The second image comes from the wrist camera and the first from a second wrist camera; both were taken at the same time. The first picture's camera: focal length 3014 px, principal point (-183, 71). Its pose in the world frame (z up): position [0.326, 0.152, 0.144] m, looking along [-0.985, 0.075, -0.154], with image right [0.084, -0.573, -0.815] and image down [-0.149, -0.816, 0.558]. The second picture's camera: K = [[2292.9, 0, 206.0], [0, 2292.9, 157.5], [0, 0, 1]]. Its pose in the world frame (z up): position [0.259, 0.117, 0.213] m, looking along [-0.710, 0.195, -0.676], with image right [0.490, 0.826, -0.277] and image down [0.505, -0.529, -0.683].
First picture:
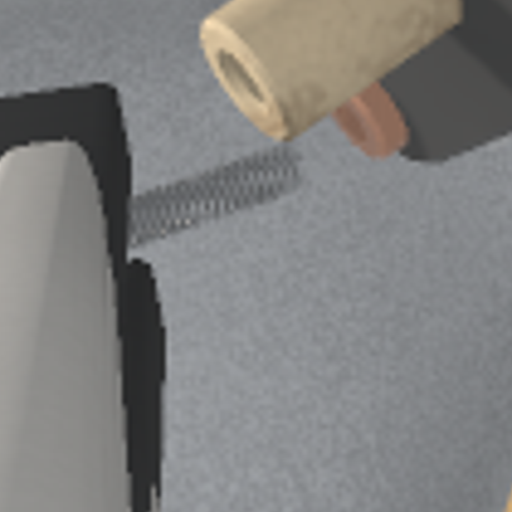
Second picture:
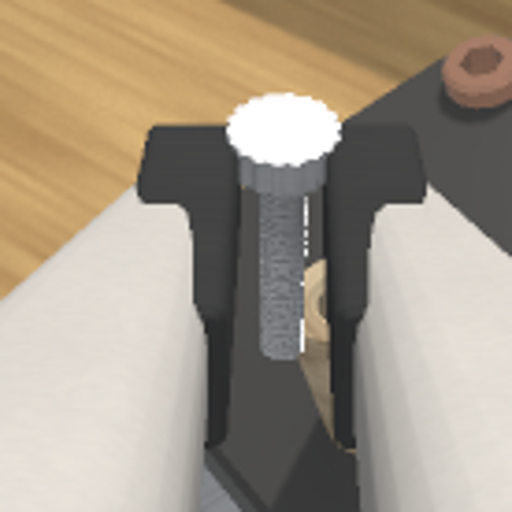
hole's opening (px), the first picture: (242, 83)
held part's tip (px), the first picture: (296, 164)
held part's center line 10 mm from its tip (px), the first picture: (136, 221)
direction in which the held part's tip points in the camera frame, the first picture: [0.93, -0.31, 0.18]
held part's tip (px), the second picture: (282, 346)
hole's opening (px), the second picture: (340, 296)
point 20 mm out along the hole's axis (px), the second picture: (264, 91)
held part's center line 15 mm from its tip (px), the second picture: (283, 176)
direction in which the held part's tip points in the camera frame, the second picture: [0.02, 0.77, 0.64]
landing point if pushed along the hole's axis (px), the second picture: (284, 351)
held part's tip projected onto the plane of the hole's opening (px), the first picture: (303, 159)
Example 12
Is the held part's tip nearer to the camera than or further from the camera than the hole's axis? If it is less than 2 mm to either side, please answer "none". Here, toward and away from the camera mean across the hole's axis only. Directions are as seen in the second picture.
nearer
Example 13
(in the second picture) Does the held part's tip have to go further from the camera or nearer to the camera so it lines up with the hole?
further
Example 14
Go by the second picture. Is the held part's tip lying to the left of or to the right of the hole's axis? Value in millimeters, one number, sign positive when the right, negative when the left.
-4.9
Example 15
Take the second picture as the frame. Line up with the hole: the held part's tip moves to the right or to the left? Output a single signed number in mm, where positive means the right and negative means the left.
4.9
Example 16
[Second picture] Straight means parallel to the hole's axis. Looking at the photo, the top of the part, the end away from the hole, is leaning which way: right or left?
right
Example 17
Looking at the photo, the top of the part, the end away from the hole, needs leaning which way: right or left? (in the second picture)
left
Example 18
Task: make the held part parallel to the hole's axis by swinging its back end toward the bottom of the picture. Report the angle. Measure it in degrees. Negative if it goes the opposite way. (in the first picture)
15
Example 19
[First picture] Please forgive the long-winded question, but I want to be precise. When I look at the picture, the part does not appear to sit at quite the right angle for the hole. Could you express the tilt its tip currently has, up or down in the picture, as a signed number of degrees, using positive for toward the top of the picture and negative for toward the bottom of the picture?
-15°
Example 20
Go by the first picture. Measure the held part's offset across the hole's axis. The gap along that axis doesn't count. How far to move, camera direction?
1.1 mm away from the camera.
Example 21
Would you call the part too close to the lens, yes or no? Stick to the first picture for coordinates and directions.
Yes
